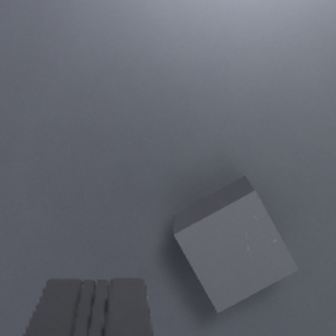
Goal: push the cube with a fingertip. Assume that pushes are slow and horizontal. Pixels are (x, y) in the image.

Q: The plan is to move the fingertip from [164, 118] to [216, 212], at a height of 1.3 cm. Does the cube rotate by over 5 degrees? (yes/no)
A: no
